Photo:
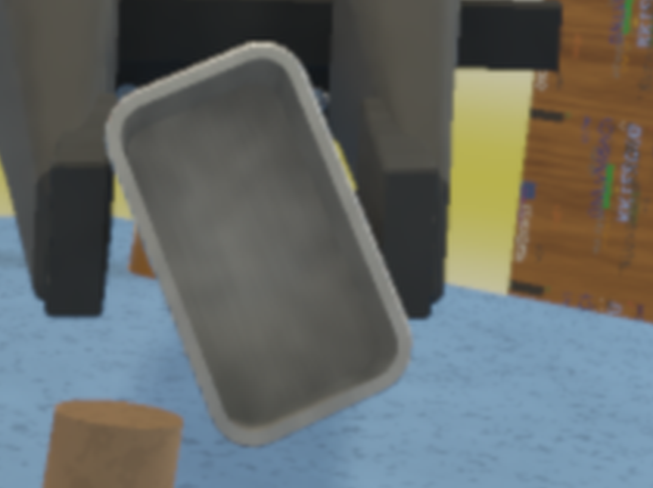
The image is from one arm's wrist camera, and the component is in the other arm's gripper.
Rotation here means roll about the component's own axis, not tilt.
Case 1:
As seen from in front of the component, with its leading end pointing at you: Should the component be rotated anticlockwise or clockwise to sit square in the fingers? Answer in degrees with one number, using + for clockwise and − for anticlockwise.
24
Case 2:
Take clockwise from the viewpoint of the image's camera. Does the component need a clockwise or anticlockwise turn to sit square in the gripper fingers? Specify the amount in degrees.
Clockwise, 24°
